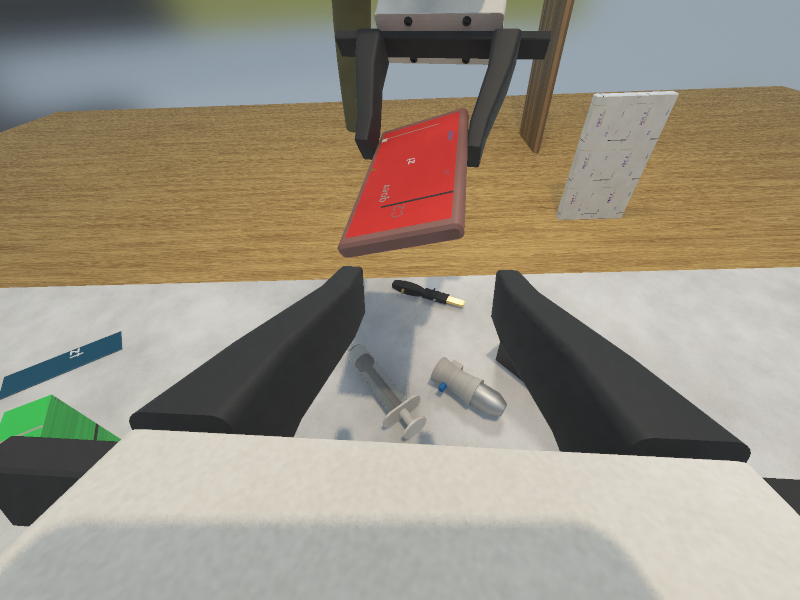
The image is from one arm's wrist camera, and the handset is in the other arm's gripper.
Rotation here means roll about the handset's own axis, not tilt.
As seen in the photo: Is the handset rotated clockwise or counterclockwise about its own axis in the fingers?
counterclockwise
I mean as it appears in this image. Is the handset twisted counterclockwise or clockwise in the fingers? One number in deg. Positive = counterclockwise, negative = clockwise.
16.7
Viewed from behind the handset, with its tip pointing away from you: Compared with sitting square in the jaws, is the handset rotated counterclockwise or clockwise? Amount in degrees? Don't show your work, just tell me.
clockwise, 16.7°
